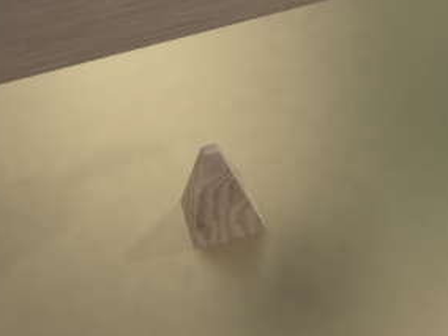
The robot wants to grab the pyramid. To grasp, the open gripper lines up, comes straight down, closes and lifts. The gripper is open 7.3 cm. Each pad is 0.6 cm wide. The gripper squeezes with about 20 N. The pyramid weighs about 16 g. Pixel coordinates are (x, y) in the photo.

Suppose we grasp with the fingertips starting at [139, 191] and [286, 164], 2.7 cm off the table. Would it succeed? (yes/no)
yes
